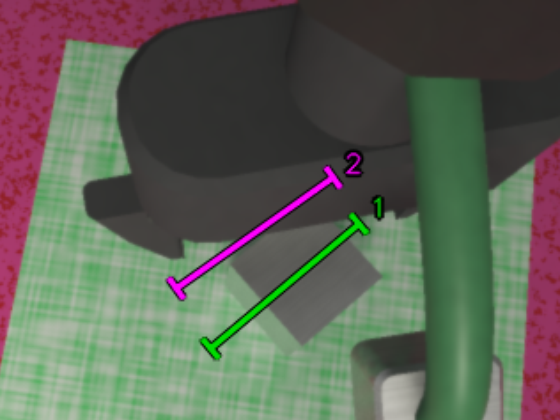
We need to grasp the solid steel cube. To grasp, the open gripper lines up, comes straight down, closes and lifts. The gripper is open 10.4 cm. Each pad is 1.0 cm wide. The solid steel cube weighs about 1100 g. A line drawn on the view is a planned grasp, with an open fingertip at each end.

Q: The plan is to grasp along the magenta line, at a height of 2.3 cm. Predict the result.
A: The fingers miss it, and close on air.
